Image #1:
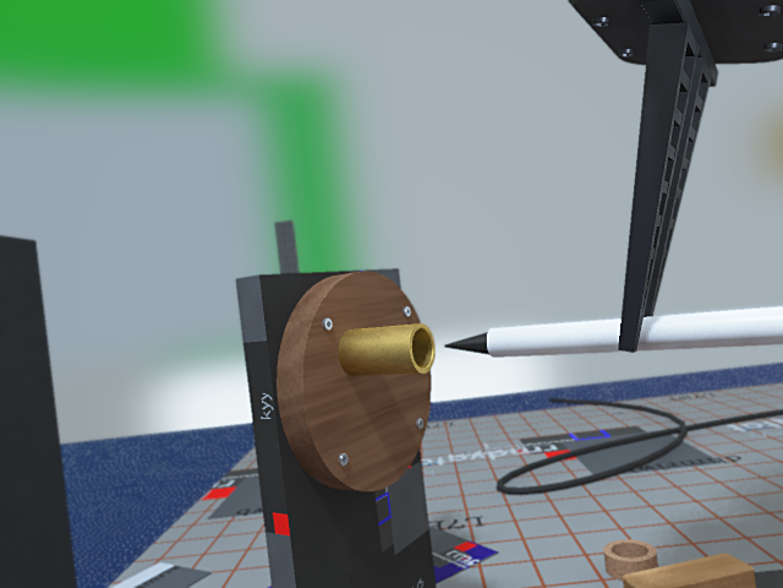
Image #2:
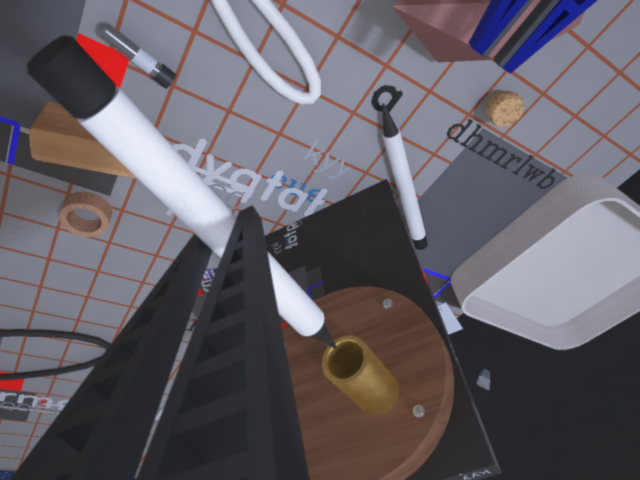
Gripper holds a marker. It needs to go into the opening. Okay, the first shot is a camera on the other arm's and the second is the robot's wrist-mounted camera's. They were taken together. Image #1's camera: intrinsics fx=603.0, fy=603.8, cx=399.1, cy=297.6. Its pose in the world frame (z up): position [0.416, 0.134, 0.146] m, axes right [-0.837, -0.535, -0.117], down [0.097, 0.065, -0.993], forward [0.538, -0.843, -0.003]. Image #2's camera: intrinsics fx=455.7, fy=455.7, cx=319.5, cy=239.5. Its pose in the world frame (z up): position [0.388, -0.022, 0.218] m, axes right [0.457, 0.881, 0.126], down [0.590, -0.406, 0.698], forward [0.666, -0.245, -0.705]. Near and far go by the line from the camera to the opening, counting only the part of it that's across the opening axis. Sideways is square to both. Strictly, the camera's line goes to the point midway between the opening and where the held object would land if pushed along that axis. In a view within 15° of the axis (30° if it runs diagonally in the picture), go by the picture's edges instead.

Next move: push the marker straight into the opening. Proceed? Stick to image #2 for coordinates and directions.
Yes. It's lined up and straight, so guide it straight in.

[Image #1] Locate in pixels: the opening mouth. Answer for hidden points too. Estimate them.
(423, 348)

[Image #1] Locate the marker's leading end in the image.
(444, 346)

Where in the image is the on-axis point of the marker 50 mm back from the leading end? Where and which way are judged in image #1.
(568, 338)

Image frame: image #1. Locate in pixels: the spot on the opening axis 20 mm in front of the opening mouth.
(466, 345)

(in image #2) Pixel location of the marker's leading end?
(335, 347)

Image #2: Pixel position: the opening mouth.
(344, 358)

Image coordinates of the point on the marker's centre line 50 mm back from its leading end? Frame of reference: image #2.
(266, 276)

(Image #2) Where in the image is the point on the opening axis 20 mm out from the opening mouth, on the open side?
(322, 336)

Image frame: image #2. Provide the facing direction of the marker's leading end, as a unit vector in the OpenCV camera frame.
[0.45, 0.59, 0.67]

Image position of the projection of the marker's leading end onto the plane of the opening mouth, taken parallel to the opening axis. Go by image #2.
(346, 359)

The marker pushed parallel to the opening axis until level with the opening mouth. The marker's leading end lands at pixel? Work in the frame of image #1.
(421, 347)
